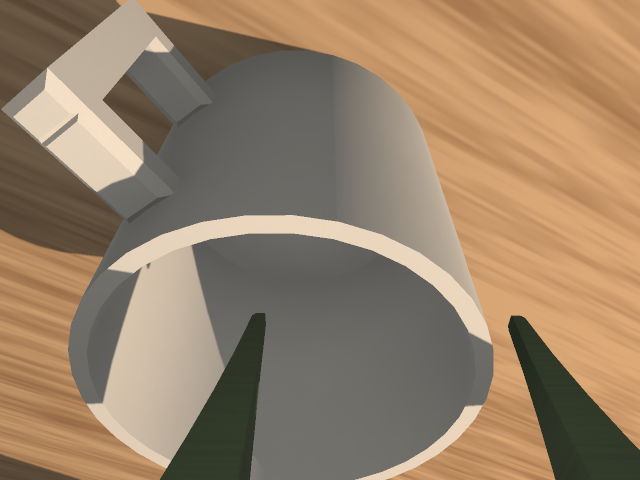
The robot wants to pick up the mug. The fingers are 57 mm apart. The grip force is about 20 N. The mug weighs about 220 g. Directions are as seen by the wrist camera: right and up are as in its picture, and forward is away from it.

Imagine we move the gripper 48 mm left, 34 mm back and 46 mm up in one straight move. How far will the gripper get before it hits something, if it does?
About 18 mm

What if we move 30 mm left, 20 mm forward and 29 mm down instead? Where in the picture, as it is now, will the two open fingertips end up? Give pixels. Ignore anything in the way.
(163, 414) and (373, 416)

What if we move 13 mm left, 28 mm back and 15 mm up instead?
(179, 256) and (492, 259)

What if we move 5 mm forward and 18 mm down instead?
(267, 388) and (502, 390)

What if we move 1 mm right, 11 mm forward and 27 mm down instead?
(272, 417) and (496, 420)

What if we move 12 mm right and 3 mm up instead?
(316, 306) and (560, 308)

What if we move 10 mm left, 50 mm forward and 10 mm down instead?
(251, 325) and (426, 327)

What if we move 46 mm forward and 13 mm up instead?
(280, 255) and (458, 257)
